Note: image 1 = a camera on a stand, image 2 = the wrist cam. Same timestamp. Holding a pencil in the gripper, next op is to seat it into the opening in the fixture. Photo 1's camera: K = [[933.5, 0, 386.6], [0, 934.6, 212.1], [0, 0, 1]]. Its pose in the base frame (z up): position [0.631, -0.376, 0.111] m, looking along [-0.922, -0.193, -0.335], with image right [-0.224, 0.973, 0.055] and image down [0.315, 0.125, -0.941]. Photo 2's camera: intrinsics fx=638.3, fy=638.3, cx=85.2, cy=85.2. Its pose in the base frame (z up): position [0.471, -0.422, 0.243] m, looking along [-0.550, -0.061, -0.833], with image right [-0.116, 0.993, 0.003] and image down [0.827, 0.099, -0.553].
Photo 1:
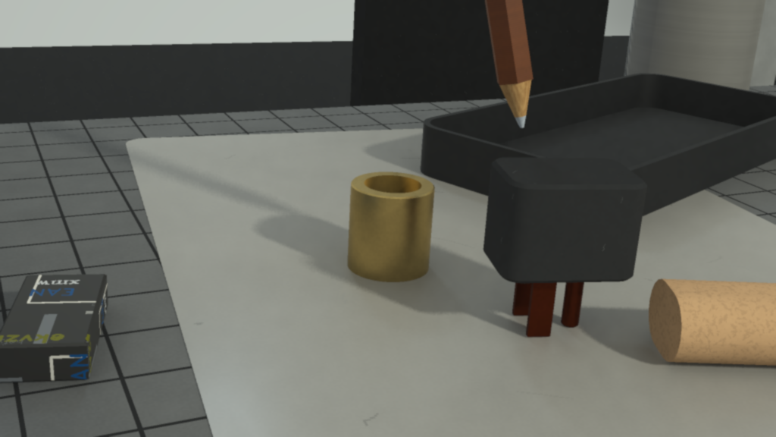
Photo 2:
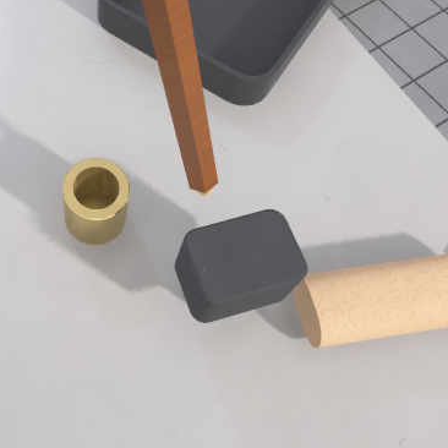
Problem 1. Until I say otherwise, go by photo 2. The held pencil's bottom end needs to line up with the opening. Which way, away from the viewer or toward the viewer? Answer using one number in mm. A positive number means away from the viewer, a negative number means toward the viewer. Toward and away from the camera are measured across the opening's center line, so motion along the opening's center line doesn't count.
4.9

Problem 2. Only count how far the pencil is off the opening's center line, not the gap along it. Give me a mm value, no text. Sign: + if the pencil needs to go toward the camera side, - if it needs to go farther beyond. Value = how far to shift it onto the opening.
-4.9

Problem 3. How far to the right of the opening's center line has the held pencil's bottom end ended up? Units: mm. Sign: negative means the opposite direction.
37.5

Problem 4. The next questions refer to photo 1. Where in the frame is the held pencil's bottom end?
[522, 127]

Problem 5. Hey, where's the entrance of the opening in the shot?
[392, 183]

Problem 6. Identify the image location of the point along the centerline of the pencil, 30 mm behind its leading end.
[505, 16]

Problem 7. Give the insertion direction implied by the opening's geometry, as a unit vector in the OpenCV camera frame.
[-0.05, 0.94, 0.33]

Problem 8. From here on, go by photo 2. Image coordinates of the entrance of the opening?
[96, 187]

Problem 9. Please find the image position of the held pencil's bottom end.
[205, 195]

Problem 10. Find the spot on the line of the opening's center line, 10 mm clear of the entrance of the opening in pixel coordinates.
[96, 175]

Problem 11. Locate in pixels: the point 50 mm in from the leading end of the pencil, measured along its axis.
[189, 116]

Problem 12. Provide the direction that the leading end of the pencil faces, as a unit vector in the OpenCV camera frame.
[0.24, 0.56, 0.80]

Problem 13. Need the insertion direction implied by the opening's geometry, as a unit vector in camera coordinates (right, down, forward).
[0.00, 0.55, 0.83]

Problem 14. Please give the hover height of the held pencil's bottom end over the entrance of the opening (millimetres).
23.5 mm

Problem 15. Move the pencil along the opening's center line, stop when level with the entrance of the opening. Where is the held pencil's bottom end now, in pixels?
[195, 222]

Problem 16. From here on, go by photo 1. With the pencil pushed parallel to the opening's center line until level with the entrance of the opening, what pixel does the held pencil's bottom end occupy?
[513, 209]

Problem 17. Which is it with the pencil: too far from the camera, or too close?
Too close to the camera, 14.2 mm.
